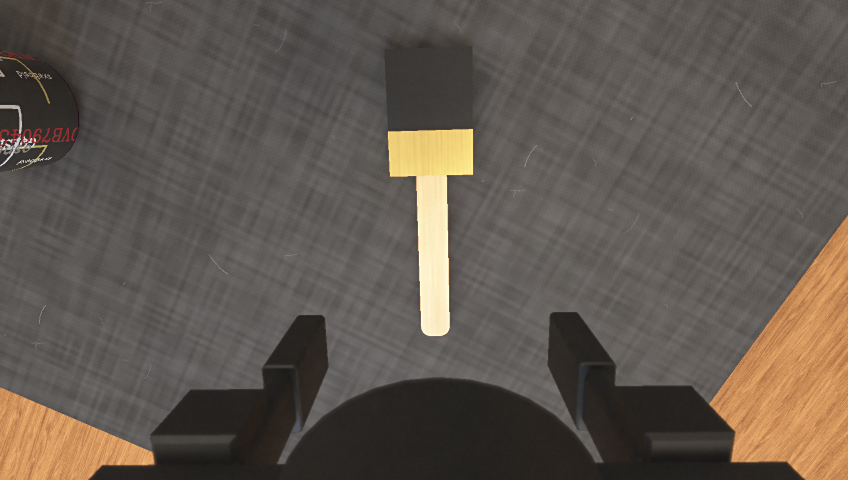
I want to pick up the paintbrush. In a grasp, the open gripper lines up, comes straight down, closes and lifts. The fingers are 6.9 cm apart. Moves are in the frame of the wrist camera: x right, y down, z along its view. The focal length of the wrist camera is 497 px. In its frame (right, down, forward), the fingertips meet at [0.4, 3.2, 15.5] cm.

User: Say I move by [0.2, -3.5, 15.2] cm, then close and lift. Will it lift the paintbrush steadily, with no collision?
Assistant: Yes

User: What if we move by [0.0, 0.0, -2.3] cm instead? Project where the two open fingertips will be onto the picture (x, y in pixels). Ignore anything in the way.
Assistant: [310, 360] and [570, 357]

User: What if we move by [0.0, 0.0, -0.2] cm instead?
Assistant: [327, 343] and [550, 341]

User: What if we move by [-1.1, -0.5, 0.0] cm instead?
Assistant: [291, 325] and [512, 323]
